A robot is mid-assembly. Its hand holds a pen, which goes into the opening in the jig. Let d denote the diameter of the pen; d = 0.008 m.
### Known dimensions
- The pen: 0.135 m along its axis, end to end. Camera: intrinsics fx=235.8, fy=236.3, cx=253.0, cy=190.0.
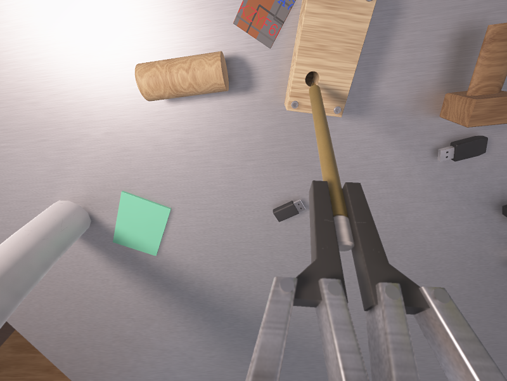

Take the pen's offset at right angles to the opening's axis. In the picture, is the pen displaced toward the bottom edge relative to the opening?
Yes
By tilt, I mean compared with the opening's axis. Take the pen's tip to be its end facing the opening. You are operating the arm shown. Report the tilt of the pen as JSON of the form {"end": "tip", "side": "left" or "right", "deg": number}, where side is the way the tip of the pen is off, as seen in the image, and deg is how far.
{"end": "tip", "side": "right", "deg": 1.7}
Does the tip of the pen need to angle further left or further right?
Further left
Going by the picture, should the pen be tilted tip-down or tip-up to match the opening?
tip-down
